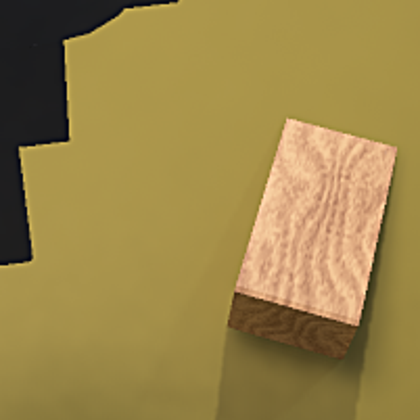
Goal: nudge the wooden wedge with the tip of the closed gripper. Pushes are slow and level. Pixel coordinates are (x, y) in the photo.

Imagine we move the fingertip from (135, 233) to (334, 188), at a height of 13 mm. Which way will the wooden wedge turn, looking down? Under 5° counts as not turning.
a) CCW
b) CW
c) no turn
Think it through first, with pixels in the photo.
In the photo, it goes mostly right.
The center of mass is at (309, 253).
The push's line passes above the center of mass.
Pushing right, above the center of mass, turns it clockwise.
Answer: b
